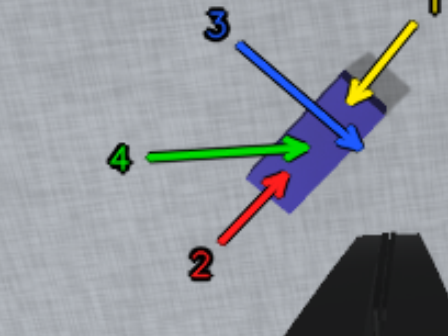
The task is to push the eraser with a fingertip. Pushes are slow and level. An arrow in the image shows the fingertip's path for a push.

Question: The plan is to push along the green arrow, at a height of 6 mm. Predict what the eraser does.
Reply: It slides, and turns counterclockwise by about 25° (seen from above).
